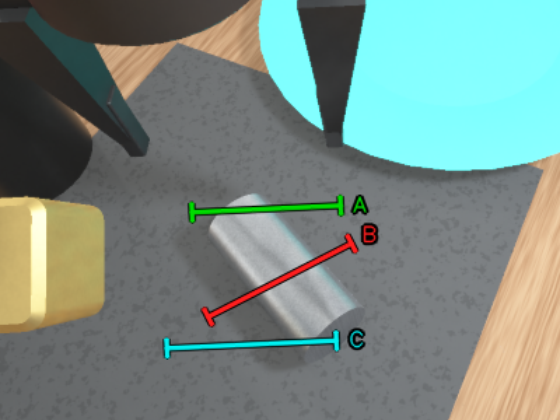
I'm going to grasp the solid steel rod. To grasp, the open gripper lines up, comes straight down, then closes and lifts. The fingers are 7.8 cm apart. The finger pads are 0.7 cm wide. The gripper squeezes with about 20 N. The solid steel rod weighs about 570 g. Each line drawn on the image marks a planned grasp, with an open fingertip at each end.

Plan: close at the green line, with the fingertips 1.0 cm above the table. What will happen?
It slips out as the fingers close.
